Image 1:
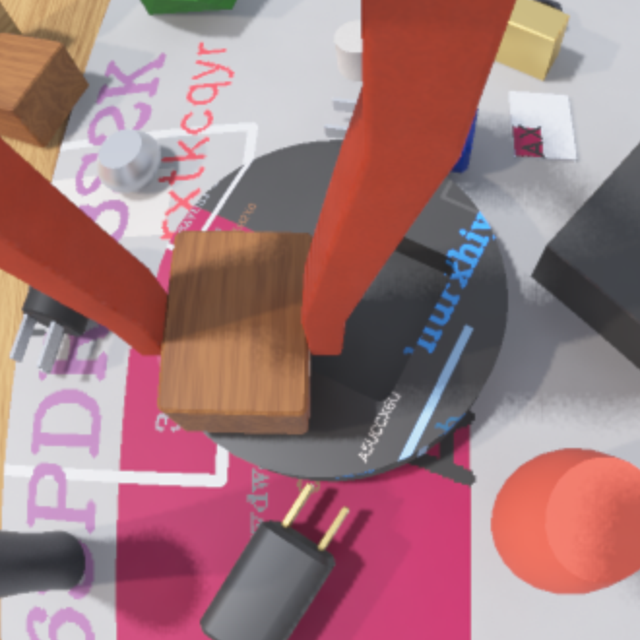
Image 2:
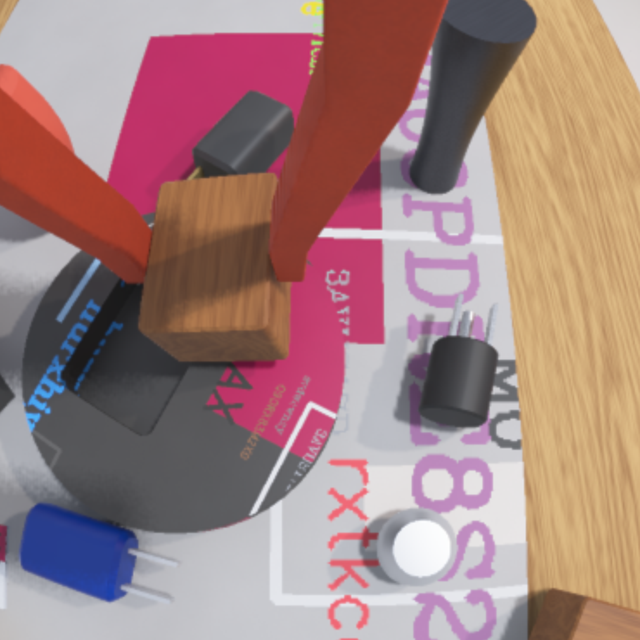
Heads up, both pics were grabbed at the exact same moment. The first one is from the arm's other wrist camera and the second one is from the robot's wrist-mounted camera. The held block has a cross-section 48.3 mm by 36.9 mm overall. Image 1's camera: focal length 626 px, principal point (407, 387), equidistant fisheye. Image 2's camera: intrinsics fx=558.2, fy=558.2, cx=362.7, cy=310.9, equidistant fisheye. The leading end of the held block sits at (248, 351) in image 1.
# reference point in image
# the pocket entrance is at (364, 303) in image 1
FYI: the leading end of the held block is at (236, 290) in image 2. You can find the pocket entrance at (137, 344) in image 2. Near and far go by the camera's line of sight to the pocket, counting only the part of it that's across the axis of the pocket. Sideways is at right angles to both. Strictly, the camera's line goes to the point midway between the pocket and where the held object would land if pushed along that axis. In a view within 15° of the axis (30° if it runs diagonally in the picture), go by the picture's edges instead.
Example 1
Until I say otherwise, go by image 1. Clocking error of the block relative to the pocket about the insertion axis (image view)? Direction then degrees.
CCW 27 deg
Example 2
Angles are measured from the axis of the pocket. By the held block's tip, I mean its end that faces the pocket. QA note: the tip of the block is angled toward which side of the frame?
Left
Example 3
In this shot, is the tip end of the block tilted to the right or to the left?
It's tilted to the left.
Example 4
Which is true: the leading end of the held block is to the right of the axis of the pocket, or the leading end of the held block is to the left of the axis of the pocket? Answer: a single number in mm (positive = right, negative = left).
-38
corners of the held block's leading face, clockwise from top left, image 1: (196, 277), (310, 279), (305, 431), (184, 428)
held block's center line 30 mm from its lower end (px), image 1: (236, 317)
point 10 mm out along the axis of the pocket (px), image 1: (362, 291)
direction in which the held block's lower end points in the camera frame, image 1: [-0.15, 0.22, 0.96]
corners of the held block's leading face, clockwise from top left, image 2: (193, 230), (291, 224), (286, 357), (179, 359)
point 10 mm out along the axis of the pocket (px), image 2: (128, 335)
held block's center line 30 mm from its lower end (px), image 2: (207, 248)
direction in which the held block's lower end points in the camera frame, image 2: [0.06, 0.35, 0.93]
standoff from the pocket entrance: 7 mm
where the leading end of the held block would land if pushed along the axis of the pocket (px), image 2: (238, 298)
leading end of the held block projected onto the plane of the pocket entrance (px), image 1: (253, 358)
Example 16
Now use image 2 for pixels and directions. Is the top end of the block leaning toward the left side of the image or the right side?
Left side
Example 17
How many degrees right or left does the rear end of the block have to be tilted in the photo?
8° right.
